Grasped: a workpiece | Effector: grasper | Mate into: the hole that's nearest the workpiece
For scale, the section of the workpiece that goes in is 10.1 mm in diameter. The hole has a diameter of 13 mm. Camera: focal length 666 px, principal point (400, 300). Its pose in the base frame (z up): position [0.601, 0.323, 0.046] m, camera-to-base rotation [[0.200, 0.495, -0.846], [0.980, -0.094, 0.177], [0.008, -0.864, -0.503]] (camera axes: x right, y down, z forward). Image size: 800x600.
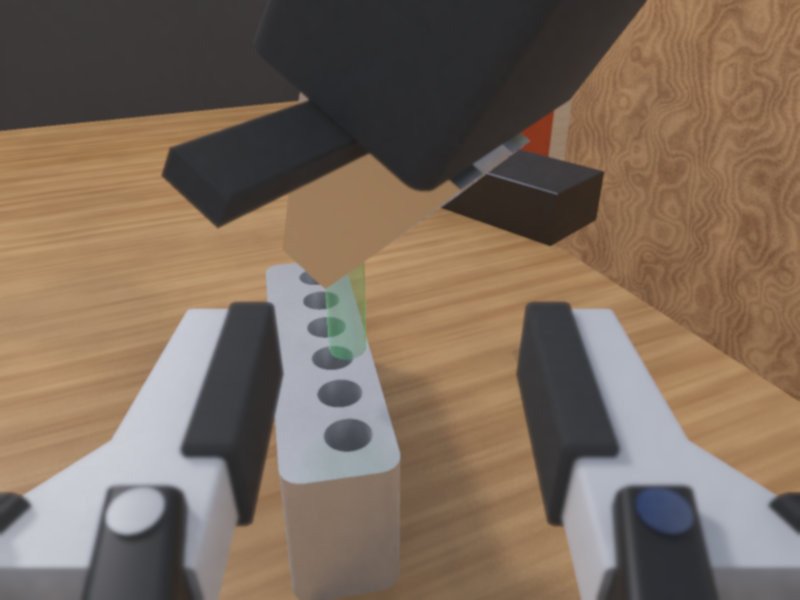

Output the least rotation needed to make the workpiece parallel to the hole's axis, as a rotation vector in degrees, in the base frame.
[0, 0, 0]
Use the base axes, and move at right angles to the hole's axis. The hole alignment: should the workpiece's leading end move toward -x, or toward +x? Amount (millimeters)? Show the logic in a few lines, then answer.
Move to the right ≈ -2.7 mm, along [0.10, 0.99, 0.00]
Move further from the camera ≈ 1.5 mm, along [-0.99, 0.10, 0.00]
x: -2.7 × 0.1 + 1.5 × -0.99 = -1.8 mm
=> -x, 1.8 mm
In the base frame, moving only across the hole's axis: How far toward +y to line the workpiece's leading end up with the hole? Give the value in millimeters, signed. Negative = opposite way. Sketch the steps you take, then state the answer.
Move to the right ≈ -2.7 mm, along [0.10, 0.99, 0.00]
Move further from the camera ≈ 1.5 mm, along [-0.99, 0.10, 0.00]
y: -2.7 × 0.99 + 1.5 × 0.1 = -2.5 mm
=> -2.5
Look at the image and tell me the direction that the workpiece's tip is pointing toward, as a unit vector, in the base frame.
[0.00, 0.00, -1.00]
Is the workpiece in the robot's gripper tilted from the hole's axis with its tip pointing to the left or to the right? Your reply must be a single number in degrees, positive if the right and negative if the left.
0
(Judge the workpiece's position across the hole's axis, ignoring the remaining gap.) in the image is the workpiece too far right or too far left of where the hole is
too far right
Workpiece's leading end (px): (347, 349)
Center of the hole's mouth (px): (339, 393)
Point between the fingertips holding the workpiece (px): (337, 248)
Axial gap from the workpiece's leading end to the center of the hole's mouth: 15.9 mm
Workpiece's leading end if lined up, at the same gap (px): (337, 347)
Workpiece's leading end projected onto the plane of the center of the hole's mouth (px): (349, 395)
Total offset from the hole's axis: 3.1 mm
